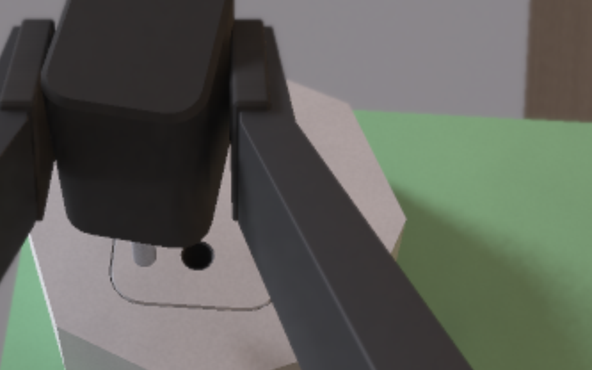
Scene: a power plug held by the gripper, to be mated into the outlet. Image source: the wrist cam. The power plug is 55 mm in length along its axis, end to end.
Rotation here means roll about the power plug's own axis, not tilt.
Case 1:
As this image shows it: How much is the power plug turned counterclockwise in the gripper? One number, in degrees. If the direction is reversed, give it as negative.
-11.1
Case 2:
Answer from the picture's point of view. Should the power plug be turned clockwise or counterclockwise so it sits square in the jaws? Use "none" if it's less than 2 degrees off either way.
counterclockwise
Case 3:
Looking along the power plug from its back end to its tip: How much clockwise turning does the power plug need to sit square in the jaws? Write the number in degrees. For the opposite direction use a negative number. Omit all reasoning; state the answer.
-11.1
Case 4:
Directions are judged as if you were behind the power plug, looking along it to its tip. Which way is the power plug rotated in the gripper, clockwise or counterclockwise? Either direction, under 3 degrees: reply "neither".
clockwise
